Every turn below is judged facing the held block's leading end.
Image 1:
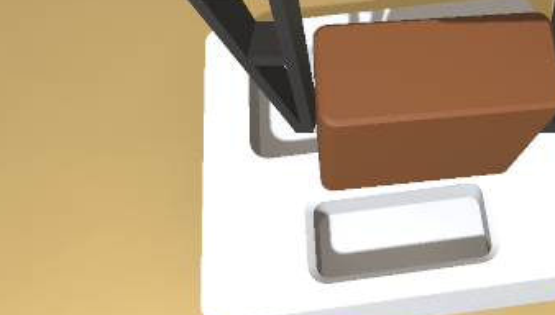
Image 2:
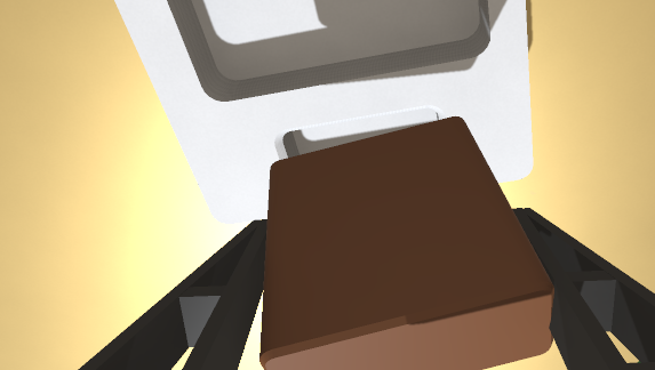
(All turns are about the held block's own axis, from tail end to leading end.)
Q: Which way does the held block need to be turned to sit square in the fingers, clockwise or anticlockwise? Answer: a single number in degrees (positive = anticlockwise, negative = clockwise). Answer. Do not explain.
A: 8.2
